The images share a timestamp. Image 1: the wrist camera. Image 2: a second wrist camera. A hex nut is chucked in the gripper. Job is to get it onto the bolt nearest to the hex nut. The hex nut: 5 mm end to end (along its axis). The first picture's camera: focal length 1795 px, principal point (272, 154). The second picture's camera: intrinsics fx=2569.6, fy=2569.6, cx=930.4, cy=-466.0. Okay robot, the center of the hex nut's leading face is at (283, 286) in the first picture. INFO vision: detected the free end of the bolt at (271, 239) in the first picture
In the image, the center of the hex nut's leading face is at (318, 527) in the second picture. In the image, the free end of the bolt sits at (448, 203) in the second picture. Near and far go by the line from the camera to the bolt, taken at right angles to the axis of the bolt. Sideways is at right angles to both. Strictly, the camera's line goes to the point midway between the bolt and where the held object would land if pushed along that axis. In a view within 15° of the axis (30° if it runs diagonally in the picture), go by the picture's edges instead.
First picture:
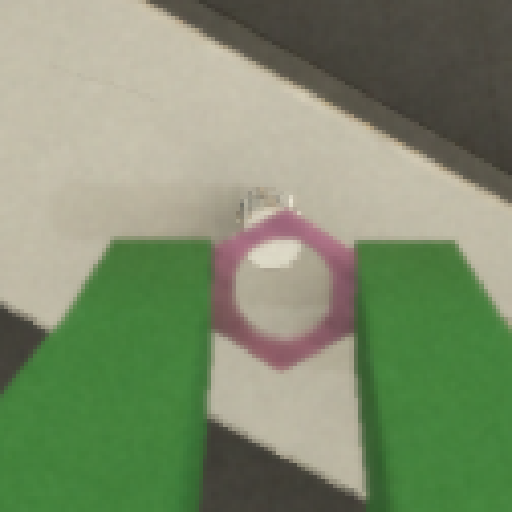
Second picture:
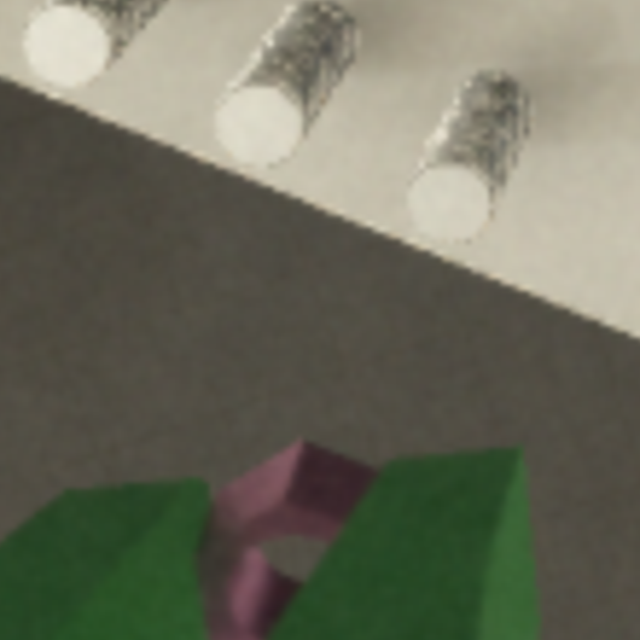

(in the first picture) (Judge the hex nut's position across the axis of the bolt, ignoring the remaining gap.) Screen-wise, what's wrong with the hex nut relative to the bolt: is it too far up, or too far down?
It's too far up on the screen.
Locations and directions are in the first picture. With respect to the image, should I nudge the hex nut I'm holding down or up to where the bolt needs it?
down
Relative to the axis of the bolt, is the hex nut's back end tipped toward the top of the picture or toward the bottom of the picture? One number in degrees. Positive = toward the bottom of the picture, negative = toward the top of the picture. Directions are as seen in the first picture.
-6.7
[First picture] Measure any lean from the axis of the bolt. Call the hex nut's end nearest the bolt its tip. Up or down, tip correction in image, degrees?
Up 6.7°
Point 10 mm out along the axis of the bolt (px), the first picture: (274, 256)
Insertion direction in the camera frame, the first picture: [-0.02, -0.10, 0.99]
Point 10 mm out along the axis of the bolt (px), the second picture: (416, 273)
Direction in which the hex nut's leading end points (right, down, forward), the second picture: [-0.03, -0.28, 0.96]
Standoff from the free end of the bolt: 35.0 mm
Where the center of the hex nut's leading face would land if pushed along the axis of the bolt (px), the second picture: (451, 231)
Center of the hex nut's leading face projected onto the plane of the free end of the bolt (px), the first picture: (271, 218)
